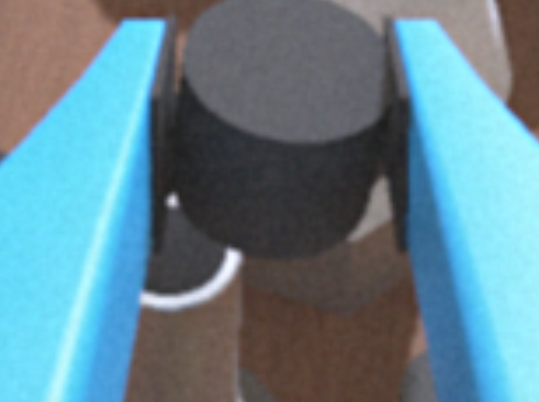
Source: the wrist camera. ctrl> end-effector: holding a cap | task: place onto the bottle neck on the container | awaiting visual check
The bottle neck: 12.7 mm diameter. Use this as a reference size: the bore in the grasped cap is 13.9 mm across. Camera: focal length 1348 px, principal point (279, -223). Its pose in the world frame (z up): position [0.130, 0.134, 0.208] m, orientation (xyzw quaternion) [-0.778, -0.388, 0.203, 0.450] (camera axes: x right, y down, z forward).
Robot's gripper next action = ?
Swing the cap's tail end 5 deg left, pivoting on its lower end. Shift the cap 0.0087 m left and 0.0007 m away from the camera. Then guide it straight on.

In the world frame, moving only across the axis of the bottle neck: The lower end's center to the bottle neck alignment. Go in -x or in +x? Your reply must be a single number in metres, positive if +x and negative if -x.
-0.0057

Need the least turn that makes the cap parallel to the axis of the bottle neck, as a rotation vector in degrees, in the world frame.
[4, -3, 0]

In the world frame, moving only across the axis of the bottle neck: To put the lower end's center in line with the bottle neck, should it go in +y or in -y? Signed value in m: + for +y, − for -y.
-0.0066

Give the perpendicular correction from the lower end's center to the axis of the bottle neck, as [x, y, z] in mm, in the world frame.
[-5.7, -6.6, 0.0]
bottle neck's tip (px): (170, 248)
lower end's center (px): (270, 178)
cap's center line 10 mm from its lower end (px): (284, 94)
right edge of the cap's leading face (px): (370, 185)
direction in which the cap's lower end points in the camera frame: [-0.12, 0.85, 0.51]
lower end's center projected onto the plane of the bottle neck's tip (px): (266, 255)
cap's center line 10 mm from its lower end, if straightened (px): (273, 93)
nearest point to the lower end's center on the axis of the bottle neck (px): (169, 172)
